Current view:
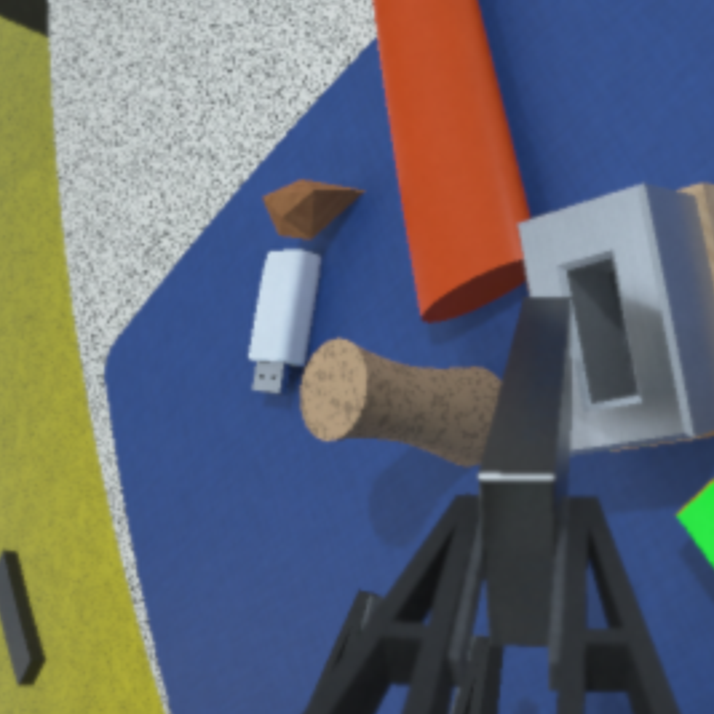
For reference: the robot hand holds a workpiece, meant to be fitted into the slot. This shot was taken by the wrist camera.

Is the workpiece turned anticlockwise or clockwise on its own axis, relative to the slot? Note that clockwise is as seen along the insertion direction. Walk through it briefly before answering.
Across its tip, its midline runs from (525, 359) to (571, 360)
Matched to the slot, that would run from (526, 366) to (570, 353)
So it's rolled about 17° clockwise
Answer: clockwise
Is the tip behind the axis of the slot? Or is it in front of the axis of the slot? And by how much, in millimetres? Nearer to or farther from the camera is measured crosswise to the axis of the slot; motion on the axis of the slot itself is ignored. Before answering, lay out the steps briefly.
Tip at (548, 360), slot at (598, 332)
Gap along the axis ≈ 11.2 mm
Pushed straight in, it lands at (582, 356)
Its miss has a component of 18.3 px away from the viewer
Scale that way ≈ 4.63 px/mm
Offset = 18.3 / 4.63 = 4.0 mm
Answer: behind, 4.0 mm
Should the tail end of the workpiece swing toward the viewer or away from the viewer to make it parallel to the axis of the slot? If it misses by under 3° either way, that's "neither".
away
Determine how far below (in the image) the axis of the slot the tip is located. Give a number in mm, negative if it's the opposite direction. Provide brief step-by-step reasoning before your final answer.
Tip at (548, 360), slot at (598, 332)
Gap along the axis ≈ 11.2 mm
Pushed straight in, it lands at (582, 356)
Its miss has a component of 22.3 px toward the bottom of the picture
Scale that way ≈ 5.42 px/mm
Offset = 22.3 / 5.42 = 4.1 mm
Answer: +4.1
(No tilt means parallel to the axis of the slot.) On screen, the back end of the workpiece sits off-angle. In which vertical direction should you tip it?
Up
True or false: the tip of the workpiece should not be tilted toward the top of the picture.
True
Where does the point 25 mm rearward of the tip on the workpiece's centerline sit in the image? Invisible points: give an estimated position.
(539, 421)
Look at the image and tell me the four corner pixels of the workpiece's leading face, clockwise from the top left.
(523, 296), (571, 296), (572, 420), (527, 420)
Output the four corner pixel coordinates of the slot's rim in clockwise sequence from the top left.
(562, 270), (608, 257), (635, 396), (587, 404)
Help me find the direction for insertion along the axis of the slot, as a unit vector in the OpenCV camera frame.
[0.54, 0.00, 0.84]
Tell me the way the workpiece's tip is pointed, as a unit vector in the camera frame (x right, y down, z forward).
[0.03, -0.30, 0.96]
